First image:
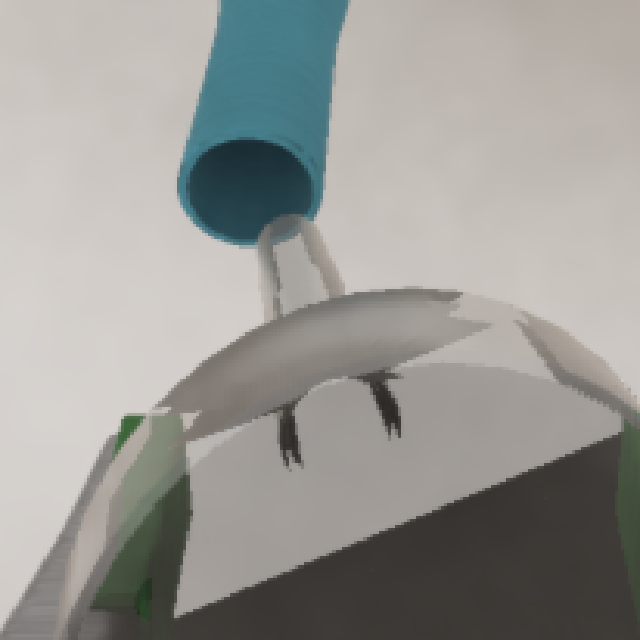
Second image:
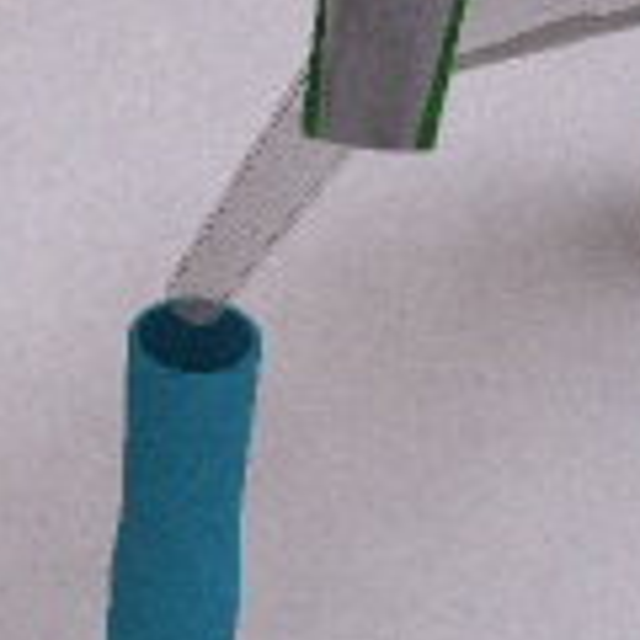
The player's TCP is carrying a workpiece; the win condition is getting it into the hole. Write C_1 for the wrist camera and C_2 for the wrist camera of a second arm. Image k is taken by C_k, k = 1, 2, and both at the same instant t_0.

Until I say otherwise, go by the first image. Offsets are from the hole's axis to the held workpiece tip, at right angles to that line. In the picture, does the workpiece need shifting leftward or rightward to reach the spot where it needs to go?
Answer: It needs shifting leftward.
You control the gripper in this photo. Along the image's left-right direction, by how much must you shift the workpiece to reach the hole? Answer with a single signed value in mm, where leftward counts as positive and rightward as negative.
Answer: +6.2 mm
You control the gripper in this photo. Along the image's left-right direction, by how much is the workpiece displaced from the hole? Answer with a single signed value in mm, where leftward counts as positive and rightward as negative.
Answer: -6.2 mm
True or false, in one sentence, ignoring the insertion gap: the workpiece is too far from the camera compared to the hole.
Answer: False, it is not too far from the camera.
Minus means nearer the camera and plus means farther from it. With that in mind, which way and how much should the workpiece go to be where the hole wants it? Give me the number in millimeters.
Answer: +1.6 mm
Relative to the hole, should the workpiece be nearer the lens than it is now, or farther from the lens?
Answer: Farther
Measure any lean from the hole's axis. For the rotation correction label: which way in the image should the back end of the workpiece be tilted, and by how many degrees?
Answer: Left, 7°
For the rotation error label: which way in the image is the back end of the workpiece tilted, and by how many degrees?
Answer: Right, 7°
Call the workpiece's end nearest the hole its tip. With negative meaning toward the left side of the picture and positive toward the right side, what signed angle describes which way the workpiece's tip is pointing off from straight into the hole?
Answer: -7°
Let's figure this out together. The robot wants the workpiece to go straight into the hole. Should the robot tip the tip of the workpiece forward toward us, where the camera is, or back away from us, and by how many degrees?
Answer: Forward toward us, 24 degrees.
